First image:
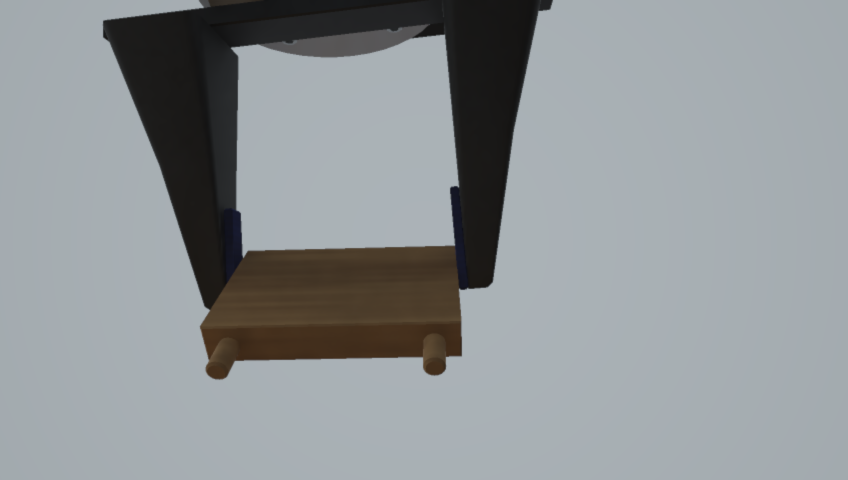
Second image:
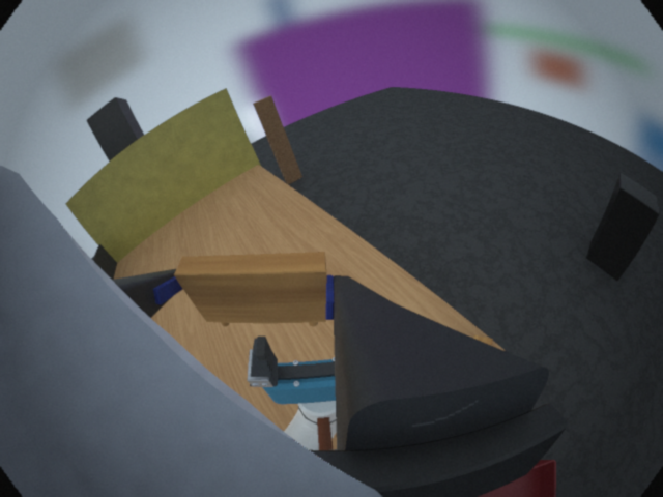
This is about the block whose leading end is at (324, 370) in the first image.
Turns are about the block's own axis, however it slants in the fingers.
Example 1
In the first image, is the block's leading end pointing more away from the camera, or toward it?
Toward
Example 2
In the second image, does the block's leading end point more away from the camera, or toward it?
Away
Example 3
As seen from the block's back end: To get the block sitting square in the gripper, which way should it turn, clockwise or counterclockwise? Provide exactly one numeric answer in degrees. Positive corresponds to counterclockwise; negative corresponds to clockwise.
-4
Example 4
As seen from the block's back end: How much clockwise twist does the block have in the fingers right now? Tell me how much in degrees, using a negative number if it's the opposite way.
-4
